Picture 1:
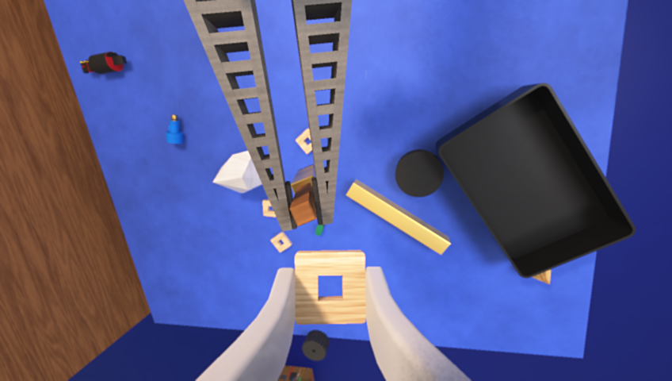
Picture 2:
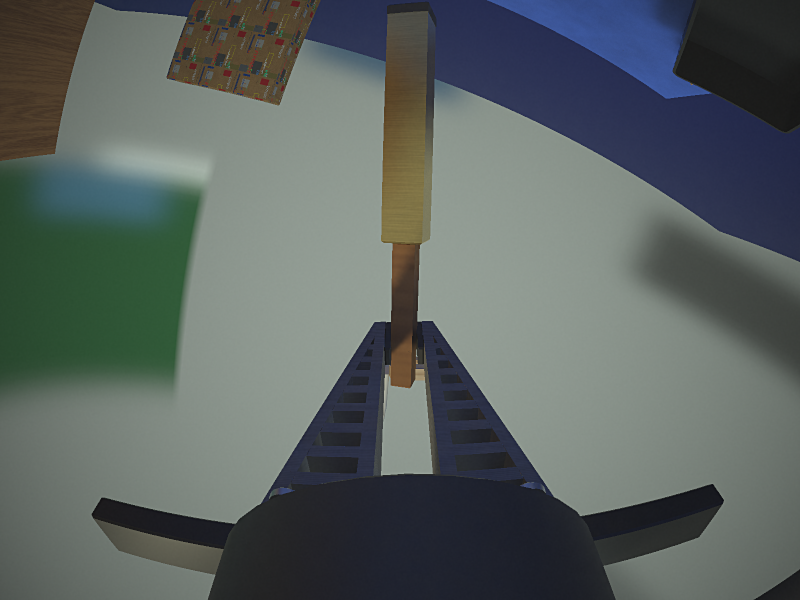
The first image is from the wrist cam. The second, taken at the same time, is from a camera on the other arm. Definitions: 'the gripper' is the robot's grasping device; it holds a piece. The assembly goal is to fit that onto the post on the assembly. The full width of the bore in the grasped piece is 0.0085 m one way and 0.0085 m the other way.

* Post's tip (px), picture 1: (303, 214)
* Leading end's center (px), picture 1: (330, 284)
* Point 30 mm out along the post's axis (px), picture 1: (298, 243)
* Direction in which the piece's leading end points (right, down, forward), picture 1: [-0.02, 0.04, 1.00]
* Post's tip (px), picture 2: (403, 383)
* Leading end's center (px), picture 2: (417, 361)
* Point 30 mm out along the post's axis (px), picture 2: (401, 452)
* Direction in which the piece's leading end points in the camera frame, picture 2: [0.05, -1.00, -0.05]
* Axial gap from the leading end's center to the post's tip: 3 mm
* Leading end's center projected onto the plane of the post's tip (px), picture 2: (417, 355)
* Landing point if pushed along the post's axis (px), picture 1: (329, 280)
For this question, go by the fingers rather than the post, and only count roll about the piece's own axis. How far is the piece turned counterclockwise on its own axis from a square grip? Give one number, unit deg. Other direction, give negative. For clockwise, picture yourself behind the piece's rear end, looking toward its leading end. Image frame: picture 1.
0
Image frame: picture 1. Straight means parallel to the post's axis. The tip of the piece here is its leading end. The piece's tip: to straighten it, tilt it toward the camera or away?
Toward, by 12°.
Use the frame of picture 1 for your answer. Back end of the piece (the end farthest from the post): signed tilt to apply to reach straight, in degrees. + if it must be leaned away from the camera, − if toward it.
12°
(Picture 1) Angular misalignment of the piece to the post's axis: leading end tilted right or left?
Right
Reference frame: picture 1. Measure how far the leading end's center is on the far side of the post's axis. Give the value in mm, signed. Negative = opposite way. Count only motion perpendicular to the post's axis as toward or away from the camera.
25
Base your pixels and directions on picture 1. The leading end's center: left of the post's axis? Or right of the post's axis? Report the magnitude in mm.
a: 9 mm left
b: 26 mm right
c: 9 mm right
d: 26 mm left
c
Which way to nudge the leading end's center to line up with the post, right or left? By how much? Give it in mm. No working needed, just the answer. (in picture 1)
9 mm left
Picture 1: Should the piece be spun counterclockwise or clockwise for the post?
Counterclockwise
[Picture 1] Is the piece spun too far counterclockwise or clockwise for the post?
Clockwise
